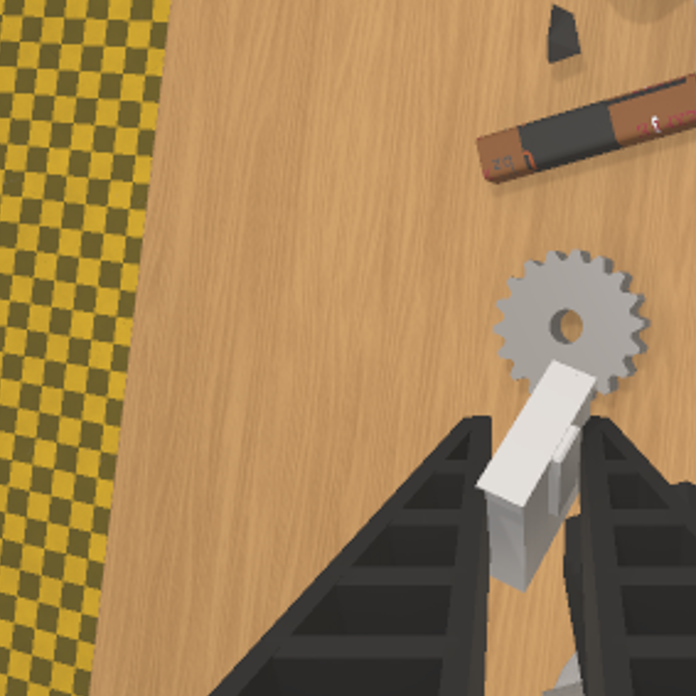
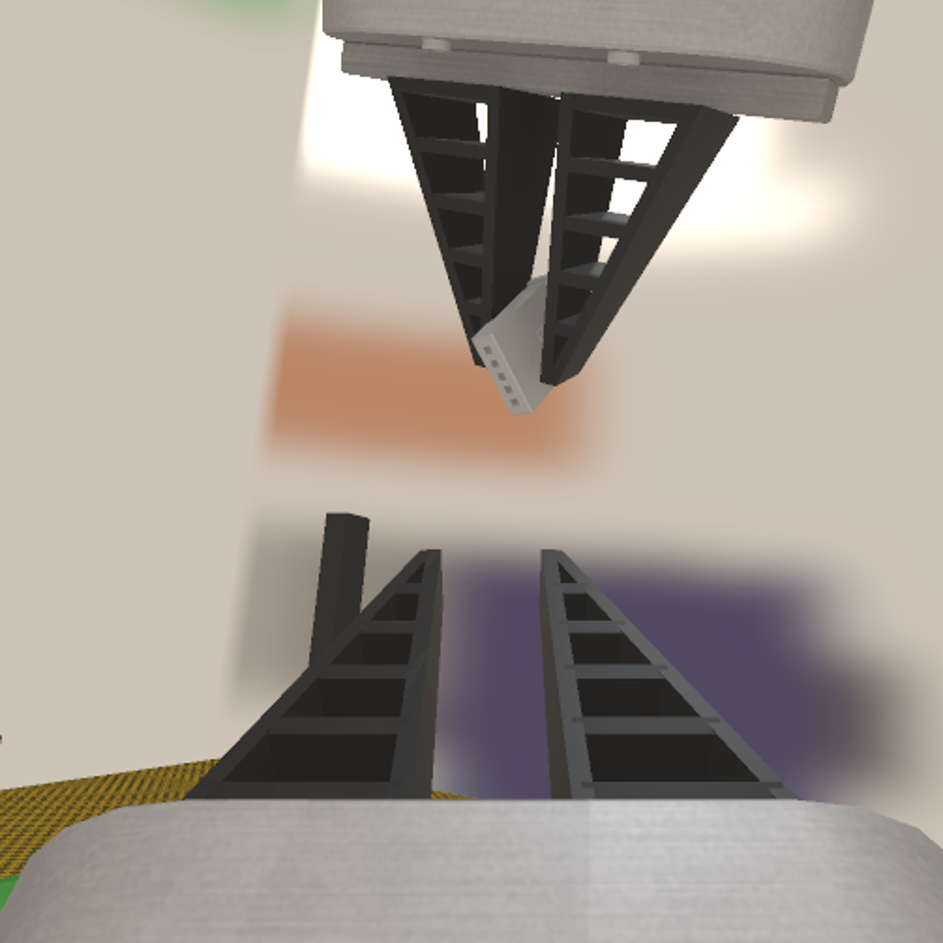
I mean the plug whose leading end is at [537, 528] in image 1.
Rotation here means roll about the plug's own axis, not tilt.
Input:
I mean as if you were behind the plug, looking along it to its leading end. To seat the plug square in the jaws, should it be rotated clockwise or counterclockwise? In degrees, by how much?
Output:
27° counterclockwise

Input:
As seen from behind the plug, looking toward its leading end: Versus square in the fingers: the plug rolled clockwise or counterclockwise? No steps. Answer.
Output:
clockwise

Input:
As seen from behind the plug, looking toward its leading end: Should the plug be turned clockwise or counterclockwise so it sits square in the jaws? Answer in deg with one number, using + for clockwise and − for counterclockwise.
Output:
-27

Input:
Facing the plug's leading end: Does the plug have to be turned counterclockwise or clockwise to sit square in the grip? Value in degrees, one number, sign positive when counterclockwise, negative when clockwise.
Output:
-27
